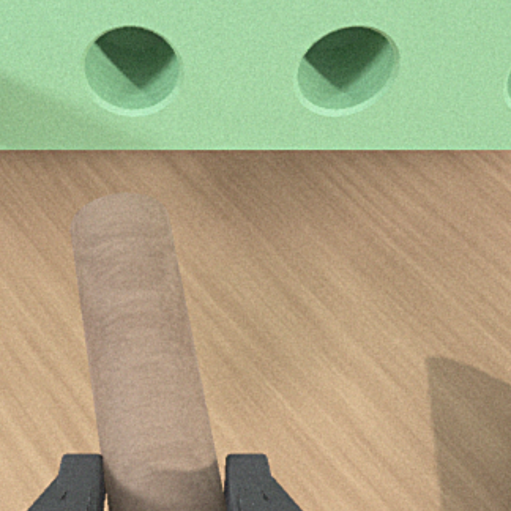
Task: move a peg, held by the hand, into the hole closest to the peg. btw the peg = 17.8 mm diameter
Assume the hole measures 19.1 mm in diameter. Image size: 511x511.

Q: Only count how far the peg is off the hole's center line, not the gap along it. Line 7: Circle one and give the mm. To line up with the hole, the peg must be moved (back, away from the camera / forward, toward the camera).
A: Forward, toward the camera, 1.5 mm

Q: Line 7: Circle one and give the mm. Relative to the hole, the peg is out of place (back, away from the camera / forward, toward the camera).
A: Back, away from the camera, 1.5 mm

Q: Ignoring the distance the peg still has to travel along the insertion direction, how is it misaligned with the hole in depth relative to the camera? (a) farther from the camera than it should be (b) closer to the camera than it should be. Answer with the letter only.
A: a

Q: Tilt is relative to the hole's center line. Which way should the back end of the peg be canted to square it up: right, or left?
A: It should be canted left.

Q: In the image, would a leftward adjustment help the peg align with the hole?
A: No

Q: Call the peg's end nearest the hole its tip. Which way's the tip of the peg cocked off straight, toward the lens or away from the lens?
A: Toward
